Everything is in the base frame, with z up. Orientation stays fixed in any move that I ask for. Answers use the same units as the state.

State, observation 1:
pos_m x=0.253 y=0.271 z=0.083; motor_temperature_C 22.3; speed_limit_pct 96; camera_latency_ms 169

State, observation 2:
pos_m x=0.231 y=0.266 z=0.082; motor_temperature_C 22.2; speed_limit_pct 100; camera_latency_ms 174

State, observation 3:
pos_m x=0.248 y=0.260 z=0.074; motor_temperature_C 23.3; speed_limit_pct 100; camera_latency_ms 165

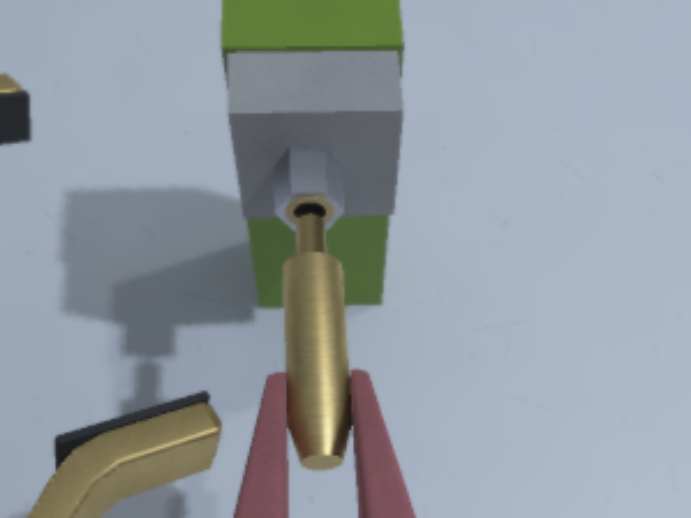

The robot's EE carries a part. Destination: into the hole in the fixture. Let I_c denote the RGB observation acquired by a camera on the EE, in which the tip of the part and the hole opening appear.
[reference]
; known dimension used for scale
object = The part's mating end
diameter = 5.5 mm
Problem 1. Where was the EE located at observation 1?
x=0.253 y=0.271 z=0.083
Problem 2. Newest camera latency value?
165 ms
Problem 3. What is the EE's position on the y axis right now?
0.260
